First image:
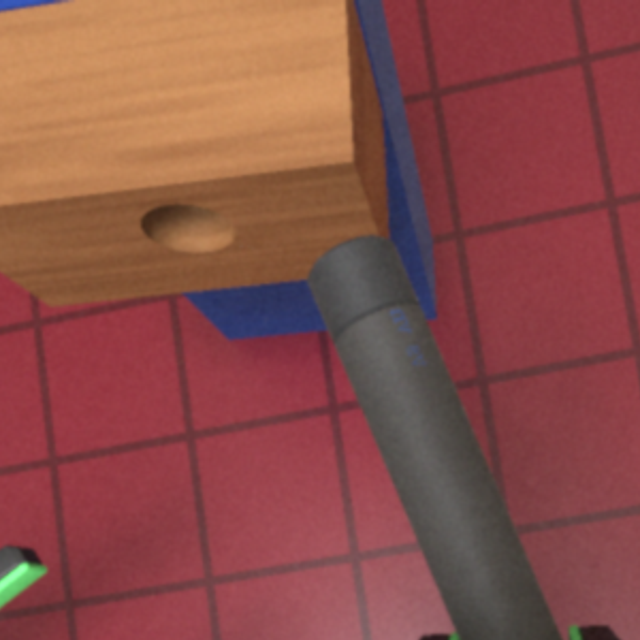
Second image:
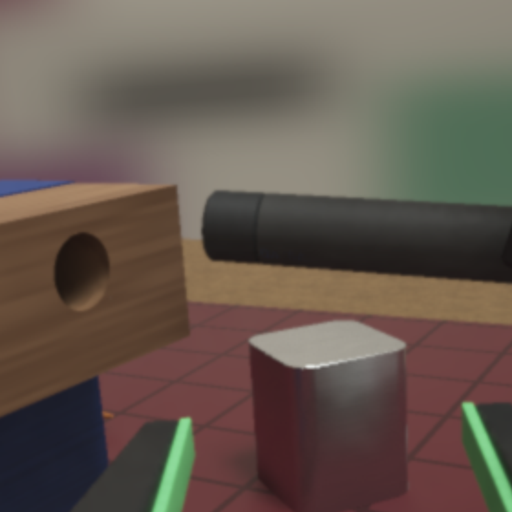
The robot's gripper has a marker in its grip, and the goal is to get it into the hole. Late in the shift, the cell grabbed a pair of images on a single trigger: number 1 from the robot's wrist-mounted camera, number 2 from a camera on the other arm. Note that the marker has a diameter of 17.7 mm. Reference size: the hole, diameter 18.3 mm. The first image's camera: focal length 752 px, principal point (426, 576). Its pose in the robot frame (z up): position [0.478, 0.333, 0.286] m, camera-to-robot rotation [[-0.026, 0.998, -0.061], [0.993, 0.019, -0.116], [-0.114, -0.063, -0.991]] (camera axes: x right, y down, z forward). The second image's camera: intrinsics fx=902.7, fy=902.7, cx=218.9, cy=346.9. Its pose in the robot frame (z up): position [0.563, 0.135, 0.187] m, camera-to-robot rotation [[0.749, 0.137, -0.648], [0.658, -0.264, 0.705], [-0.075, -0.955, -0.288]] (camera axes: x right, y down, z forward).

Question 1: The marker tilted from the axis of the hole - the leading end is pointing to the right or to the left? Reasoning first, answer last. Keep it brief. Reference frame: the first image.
Leading end at (349, 260)
50 mm back along its center line: (453, 505)
If it were straight, that would be at (362, 524)
The difference has a component of 91.4 px to the right
At about 5.33 px/mm, that's 91.4 / 5.33 = 17.1 mm
Its rear end leans asin(17.1 / 50) = 20° that way, so its leading end points to the left
Answer: left

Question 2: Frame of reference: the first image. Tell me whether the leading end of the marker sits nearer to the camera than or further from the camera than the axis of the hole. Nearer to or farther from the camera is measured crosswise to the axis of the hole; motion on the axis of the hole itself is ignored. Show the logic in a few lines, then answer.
The first image: leading end at (349, 260), hole at (189, 229)
The second image: leading end at (211, 225), hole at (82, 271)
Let g be the gap along the axis, d the offset away from the first image's camera, and s the offset to the right in the first image
s ≈ 30.3 mm
In the first image it looks 2.6 mm out along the axis: 0.88 g + 0.47 d - 0.05 s = 2.6
In the second image it looks -14.5 mm across the axis (down is positive): 1.0 d + 0.03 s = -14.5
Solving: g = 12.9 mm, d = -15.4 mm
Answer: nearer

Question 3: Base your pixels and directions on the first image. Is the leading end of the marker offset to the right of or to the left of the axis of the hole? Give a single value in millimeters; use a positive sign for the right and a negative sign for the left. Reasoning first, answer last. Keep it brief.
Leading end at (349, 260), hole at (189, 229)
Gap along the axis ≈ 12.9 mm
Pushed straight in, it lands at (346, 194)
Its miss has a component of 159.0 px to the right
Scale that way ≈ 5.25 px/mm
Offset = 159.0 / 5.25 = 30.3 mm
Answer: +30.3

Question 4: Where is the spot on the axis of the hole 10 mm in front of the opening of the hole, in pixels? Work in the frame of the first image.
(190, 278)

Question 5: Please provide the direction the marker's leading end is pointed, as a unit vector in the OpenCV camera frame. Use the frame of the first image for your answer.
[-0.39, -0.92, 0.02]

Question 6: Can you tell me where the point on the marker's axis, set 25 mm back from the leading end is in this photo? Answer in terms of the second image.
(309, 231)

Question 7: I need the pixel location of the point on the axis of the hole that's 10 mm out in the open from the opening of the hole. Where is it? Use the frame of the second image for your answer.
(114, 274)

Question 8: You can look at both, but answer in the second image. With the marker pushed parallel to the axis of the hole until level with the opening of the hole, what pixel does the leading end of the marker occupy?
(171, 223)
